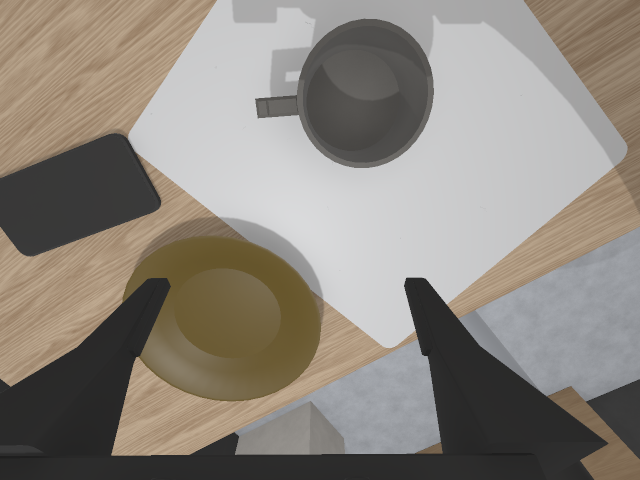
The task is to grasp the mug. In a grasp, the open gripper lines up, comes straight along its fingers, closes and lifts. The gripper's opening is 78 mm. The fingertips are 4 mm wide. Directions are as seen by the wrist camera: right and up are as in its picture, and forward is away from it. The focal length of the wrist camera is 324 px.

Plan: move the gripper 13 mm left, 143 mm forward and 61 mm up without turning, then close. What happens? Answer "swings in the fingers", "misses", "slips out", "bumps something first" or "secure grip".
misses

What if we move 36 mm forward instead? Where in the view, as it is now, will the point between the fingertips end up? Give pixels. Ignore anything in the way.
(295, 271)

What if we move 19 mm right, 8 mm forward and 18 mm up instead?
(343, 227)

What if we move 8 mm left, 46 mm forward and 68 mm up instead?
(281, 125)
